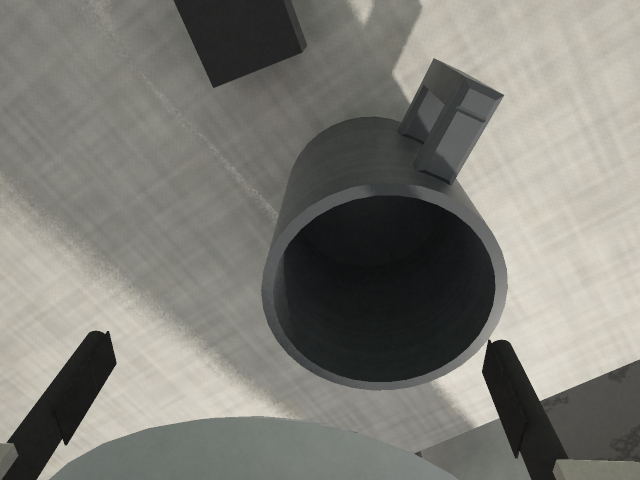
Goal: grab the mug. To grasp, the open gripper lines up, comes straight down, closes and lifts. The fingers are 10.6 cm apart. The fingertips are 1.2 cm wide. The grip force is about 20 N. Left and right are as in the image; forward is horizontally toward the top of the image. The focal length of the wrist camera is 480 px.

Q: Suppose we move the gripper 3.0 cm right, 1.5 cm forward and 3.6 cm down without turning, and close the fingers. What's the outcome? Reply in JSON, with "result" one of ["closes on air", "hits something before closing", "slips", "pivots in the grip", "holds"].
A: {"result": "holds"}

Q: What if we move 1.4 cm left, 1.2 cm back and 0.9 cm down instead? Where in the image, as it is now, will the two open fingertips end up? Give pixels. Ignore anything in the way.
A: (90, 357) and (426, 365)

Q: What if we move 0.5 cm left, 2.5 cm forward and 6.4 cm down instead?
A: (157, 188) and (434, 192)

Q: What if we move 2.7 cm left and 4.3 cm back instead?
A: (56, 448) and (379, 458)

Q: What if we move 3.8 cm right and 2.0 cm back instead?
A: (250, 401) and (605, 410)
